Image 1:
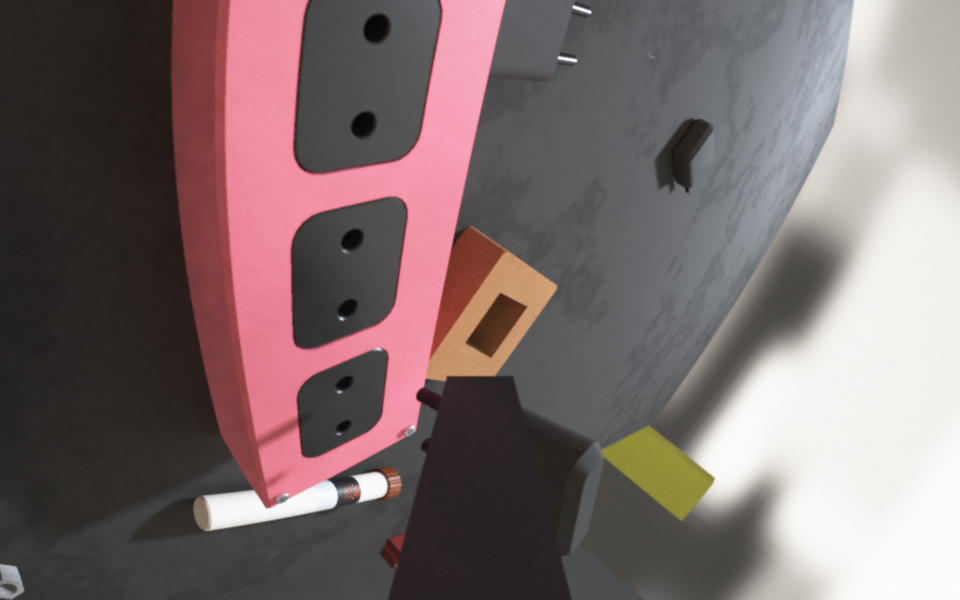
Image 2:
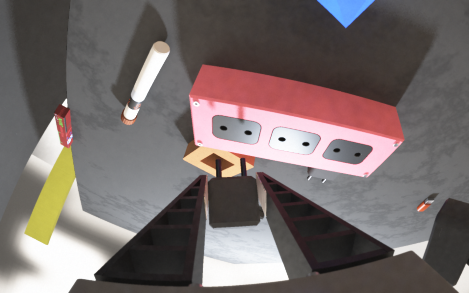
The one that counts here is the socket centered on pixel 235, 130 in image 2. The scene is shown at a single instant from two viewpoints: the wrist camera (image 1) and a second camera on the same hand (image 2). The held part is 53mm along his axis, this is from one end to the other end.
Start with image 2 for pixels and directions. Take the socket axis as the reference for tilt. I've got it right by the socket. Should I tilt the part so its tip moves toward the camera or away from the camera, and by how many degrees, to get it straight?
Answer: Tip away from the camera, 5°
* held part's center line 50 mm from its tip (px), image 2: [234, 223]
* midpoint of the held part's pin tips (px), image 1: [422, 419]
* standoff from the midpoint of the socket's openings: 15.7 mm
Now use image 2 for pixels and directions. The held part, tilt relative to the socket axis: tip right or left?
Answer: left
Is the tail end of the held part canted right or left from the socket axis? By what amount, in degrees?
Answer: right, 15°
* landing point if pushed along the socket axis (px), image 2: [234, 142]
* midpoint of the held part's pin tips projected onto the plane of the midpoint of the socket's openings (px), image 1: [389, 385]
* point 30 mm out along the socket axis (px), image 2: [227, 164]
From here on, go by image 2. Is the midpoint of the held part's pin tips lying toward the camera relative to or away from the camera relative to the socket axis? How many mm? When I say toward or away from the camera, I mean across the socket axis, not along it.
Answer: away, 16.5 mm
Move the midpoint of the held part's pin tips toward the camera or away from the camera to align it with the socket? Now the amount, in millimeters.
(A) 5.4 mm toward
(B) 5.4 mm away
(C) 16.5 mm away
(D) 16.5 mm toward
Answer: D
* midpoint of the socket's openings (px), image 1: [343, 407]
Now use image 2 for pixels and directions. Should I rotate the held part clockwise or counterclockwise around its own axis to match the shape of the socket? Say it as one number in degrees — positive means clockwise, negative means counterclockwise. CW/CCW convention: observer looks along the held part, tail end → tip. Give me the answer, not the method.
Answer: 1
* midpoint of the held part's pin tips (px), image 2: [230, 158]
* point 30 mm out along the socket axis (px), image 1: [408, 481]
